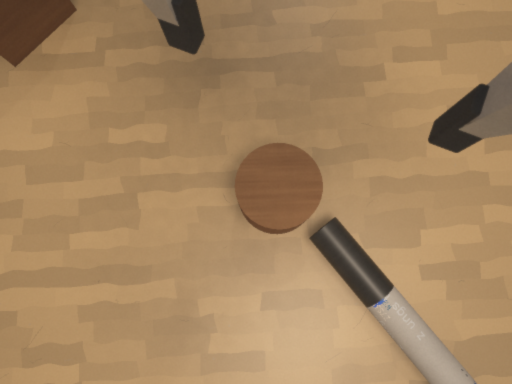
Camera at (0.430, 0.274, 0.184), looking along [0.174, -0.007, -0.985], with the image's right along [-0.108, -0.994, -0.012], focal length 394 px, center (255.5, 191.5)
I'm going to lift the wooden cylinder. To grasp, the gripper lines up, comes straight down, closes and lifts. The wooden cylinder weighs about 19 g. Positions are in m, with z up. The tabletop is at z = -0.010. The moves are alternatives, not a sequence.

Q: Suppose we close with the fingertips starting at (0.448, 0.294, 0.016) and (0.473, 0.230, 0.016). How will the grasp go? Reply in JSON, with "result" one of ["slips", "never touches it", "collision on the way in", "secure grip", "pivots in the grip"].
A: {"result": "secure grip"}

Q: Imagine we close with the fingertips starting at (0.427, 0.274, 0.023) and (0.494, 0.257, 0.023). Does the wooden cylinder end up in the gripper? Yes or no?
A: No

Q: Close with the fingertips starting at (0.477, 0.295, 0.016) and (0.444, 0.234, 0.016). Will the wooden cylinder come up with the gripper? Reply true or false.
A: true

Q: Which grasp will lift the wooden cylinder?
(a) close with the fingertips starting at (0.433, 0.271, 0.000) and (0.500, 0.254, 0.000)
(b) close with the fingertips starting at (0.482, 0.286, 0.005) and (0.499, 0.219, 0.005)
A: (a)

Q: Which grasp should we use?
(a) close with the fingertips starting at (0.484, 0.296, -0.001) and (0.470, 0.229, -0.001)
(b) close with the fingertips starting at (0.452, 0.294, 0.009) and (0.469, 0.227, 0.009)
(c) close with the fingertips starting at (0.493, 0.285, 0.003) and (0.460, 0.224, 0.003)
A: (b)
